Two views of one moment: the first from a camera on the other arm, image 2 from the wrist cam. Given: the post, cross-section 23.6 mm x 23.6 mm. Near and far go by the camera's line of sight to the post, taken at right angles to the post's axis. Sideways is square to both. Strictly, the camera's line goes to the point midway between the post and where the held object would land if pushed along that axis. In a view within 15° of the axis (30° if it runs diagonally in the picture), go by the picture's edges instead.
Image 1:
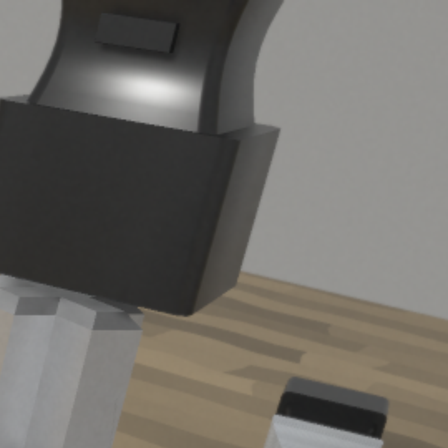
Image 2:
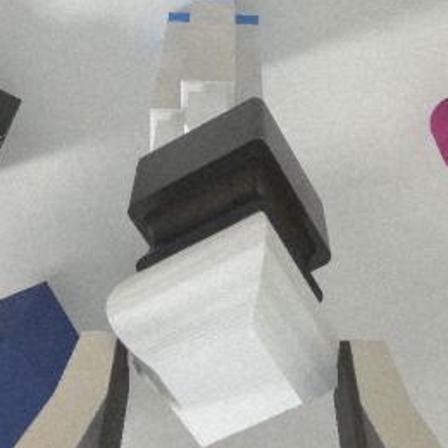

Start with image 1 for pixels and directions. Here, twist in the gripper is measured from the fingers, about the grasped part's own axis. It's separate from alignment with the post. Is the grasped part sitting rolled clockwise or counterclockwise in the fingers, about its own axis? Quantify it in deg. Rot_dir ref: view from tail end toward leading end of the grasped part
32° counterclockwise
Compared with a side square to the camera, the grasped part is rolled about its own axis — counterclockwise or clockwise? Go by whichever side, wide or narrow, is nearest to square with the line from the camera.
clockwise
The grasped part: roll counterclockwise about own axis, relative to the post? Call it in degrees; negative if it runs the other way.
32
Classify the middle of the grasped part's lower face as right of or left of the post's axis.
right
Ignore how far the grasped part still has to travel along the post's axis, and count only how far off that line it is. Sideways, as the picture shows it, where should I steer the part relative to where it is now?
Further left
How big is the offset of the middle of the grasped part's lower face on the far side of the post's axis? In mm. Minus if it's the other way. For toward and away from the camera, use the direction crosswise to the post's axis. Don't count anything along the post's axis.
3.9
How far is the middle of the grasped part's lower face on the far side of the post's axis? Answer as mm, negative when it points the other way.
3.9
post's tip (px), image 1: (62, 291)
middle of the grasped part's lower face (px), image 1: (101, 275)
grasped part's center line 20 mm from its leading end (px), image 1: (137, 133)
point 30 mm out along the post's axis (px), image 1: (114, 74)
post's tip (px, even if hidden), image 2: (203, 178)
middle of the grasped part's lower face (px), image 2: (231, 186)
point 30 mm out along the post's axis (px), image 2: (199, 243)
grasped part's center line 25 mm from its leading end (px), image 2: (230, 240)
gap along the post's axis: 2.6 mm
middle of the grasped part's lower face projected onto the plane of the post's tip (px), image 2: (231, 181)
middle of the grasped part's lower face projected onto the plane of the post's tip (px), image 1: (97, 292)
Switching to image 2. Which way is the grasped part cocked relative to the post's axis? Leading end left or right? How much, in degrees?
0°
